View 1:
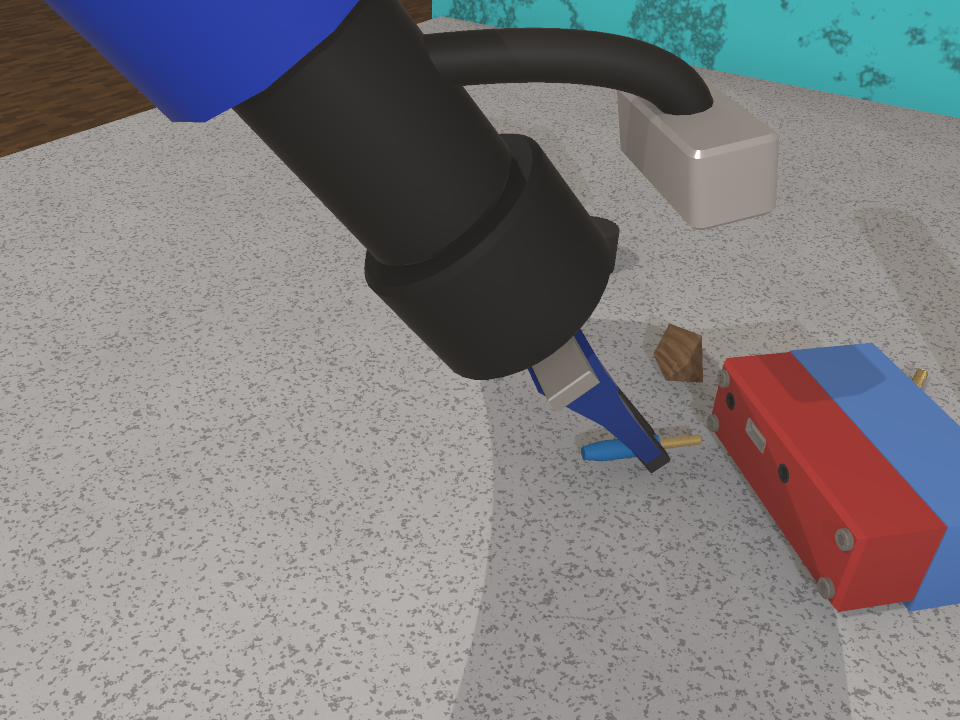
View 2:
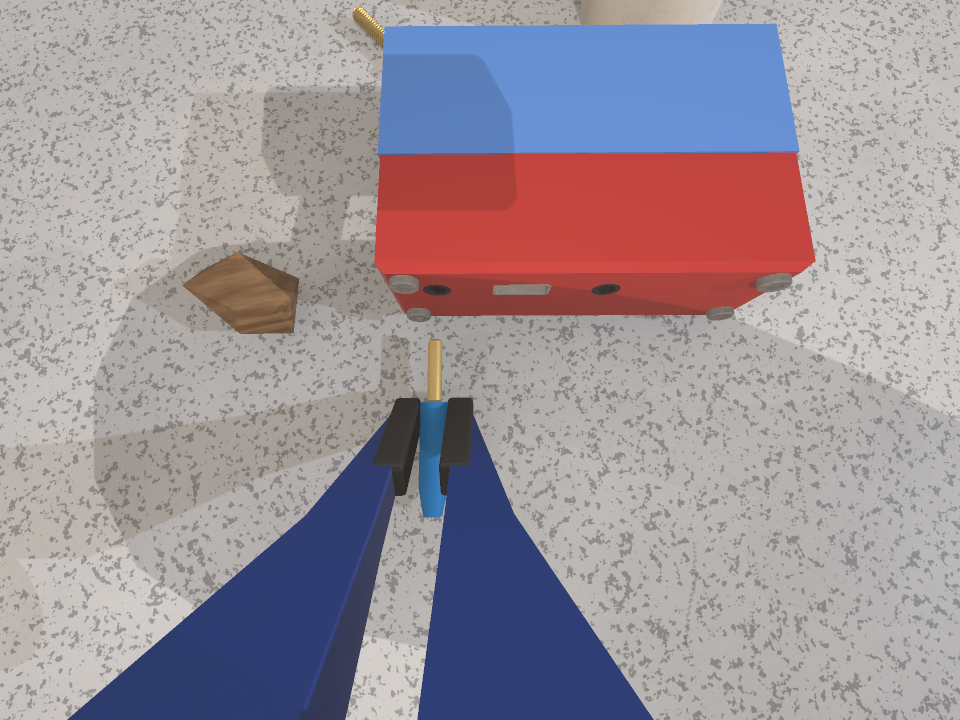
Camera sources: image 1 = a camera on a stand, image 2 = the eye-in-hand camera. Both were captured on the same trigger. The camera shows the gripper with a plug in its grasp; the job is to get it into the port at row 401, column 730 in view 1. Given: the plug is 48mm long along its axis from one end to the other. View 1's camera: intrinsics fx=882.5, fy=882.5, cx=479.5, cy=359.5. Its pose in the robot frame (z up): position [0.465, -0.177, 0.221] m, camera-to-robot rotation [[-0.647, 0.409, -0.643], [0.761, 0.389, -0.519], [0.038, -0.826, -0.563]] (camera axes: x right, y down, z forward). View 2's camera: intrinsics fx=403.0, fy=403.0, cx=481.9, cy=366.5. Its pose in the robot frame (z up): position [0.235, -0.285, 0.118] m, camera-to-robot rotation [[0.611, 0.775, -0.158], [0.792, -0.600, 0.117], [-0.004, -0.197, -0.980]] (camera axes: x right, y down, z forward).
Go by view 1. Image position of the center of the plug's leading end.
[700, 439]

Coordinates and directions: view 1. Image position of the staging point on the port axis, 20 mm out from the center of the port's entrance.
[680, 406]

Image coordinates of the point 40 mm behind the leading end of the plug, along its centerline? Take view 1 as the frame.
[602, 450]

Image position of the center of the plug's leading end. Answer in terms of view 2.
[435, 340]

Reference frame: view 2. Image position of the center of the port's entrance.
[437, 290]

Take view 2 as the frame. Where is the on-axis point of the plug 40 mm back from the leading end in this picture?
[433, 485]

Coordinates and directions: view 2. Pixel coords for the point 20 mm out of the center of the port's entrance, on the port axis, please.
[435, 371]

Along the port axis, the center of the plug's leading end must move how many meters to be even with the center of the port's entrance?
0.0072 m

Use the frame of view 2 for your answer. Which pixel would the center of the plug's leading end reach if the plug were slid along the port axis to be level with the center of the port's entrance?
[435, 316]

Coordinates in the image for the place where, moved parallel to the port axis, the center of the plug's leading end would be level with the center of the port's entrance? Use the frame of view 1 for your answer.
[717, 437]

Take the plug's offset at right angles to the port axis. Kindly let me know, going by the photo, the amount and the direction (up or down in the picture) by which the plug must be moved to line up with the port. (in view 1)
Up, 13.1 mm

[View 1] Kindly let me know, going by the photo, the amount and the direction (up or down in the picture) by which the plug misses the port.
Down, 13.1 mm

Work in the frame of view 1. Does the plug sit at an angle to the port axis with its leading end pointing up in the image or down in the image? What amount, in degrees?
0 degrees

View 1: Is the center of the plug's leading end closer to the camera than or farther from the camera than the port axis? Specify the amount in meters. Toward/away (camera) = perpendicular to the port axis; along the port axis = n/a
Farther, 0.0147 m

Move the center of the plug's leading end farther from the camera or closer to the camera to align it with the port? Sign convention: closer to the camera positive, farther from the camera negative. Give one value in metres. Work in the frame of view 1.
0.0147
